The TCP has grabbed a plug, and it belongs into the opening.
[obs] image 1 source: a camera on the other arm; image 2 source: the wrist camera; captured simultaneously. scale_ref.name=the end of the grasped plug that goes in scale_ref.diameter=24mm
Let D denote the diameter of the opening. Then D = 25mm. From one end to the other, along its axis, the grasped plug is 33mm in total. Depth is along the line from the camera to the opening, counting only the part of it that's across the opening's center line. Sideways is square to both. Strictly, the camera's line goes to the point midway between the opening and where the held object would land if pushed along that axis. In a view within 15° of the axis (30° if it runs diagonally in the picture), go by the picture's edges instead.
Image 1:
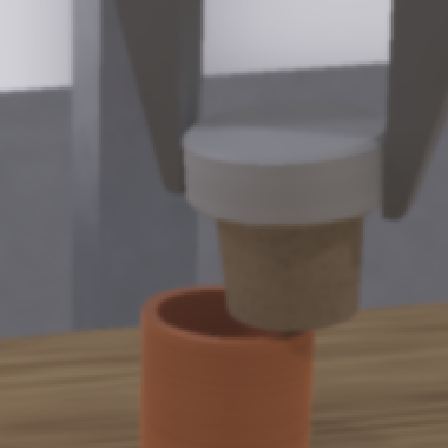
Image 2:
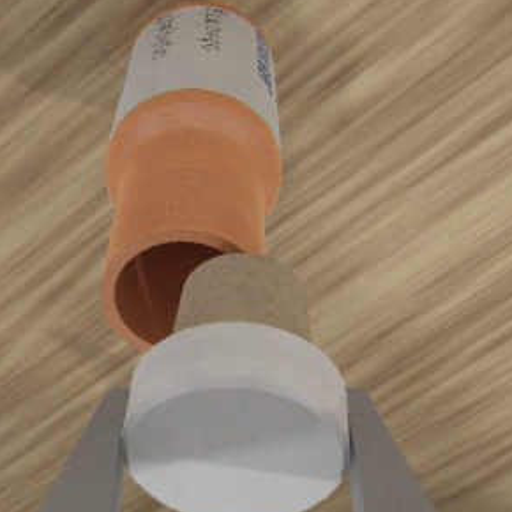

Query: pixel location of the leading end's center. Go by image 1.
(291, 305)
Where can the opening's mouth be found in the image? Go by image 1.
(227, 313)
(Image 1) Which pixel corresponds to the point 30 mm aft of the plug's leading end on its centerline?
(285, 145)
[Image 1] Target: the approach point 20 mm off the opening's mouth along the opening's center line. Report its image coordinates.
(230, 208)
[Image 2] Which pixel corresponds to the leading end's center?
(244, 299)
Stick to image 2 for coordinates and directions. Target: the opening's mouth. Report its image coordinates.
(183, 298)
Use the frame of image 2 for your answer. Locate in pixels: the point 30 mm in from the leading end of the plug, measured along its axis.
(235, 441)
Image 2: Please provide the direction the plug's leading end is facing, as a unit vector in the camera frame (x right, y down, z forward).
[0.05, -0.58, 0.82]
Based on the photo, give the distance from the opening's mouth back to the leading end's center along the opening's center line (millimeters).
2.8 mm
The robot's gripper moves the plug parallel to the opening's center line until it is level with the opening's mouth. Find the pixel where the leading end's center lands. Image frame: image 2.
(244, 289)
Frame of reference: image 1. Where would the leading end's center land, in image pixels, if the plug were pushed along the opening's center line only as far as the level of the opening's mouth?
(291, 320)
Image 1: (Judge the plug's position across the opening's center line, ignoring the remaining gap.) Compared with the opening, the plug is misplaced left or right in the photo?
Right
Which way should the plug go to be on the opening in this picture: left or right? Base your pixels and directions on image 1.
left
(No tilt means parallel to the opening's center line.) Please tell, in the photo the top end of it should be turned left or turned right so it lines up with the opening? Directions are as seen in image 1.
right
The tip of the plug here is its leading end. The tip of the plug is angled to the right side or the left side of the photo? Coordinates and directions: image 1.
It is angled to the right side.
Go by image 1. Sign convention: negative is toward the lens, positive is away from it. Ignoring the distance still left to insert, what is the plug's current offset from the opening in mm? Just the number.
-1.6
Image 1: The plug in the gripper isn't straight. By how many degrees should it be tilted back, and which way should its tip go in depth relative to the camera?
4°, tip toward the camera
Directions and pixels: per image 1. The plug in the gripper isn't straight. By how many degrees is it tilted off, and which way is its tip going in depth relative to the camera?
4°, tip away from the camera
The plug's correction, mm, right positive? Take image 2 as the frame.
-10.7 mm
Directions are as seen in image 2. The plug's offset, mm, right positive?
10.7 mm
